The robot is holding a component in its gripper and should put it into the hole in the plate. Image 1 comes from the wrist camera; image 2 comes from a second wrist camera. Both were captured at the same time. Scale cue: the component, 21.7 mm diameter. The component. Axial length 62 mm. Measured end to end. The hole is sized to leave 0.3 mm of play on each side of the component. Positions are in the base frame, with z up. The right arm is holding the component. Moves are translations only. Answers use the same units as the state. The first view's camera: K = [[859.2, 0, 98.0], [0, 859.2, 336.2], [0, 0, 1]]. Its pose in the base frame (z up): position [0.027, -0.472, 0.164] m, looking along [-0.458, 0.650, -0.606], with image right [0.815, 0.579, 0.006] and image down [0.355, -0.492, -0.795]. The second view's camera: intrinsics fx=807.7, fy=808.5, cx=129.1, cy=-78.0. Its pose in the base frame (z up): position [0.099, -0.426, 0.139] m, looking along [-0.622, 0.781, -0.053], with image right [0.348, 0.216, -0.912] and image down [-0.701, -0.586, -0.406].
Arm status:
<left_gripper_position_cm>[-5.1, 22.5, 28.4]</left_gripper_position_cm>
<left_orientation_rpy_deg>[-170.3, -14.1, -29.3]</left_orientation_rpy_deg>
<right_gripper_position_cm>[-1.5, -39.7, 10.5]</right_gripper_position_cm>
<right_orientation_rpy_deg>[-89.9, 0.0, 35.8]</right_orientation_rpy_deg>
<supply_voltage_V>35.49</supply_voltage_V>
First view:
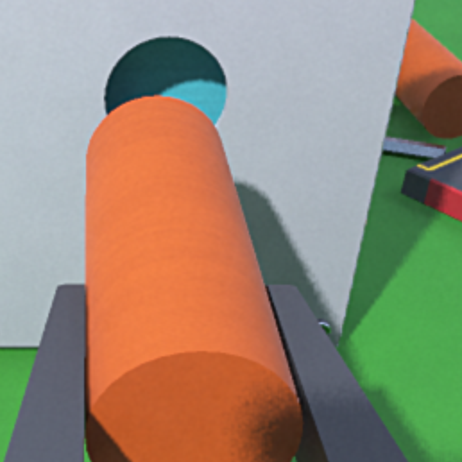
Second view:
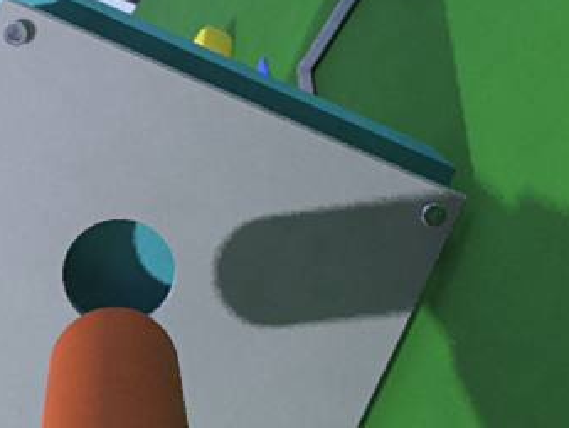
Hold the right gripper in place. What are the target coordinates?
[-1.5, -39.7, 10.5]
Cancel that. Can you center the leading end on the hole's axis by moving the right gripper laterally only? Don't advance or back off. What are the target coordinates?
[-1.2, -39.5, 10.5]
